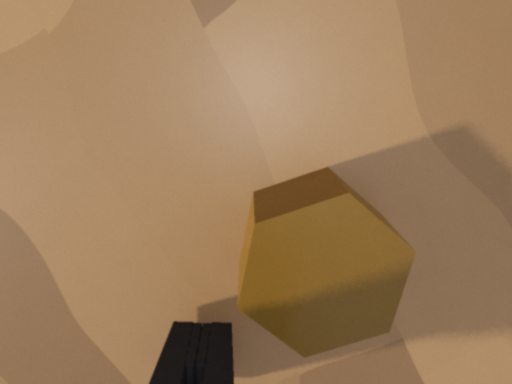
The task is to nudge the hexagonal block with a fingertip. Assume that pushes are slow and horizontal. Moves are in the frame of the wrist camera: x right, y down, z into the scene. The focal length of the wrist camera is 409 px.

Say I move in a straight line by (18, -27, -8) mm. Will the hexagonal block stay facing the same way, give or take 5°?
No
